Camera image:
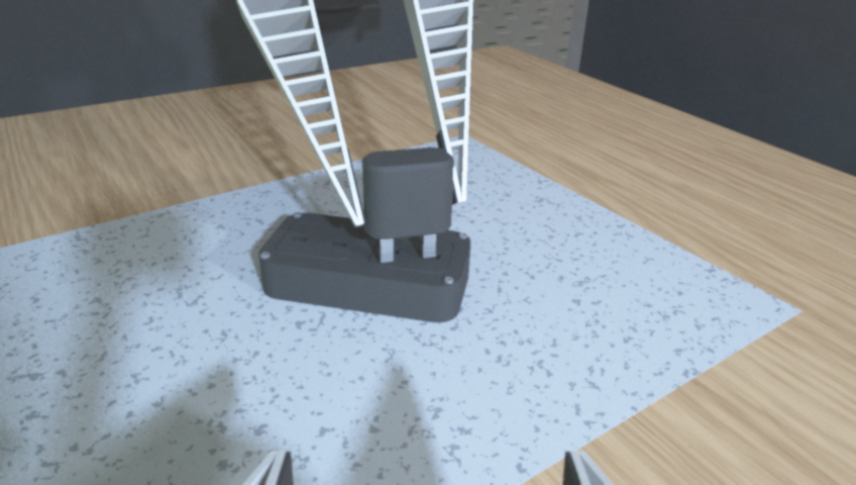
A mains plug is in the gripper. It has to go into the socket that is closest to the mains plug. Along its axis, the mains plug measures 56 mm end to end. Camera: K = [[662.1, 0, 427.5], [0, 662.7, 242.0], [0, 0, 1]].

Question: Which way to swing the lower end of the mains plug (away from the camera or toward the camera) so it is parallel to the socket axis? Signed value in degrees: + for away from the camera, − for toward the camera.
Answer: 0
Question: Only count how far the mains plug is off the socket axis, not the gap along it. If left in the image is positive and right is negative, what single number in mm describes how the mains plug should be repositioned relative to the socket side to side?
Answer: -2.4 mm
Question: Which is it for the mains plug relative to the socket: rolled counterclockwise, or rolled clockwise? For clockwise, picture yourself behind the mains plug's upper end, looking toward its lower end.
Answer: counterclockwise
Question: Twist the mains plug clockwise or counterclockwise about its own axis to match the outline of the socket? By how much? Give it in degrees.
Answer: clockwise, 25°
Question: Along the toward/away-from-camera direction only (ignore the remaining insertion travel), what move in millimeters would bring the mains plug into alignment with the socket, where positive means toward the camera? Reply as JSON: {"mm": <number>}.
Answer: {"mm": -9.0}
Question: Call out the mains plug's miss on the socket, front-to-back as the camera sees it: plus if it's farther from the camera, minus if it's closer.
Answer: -9.0 mm
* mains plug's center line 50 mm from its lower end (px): [408, 169]
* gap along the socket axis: 2.2 mm
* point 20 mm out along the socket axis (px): [412, 219]
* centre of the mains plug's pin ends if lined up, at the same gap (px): [412, 249]
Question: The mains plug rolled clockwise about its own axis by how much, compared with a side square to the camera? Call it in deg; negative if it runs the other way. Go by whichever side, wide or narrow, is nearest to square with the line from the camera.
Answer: -12
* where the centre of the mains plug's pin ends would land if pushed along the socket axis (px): [407, 261]
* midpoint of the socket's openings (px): [412, 252]
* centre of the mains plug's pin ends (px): [407, 258]
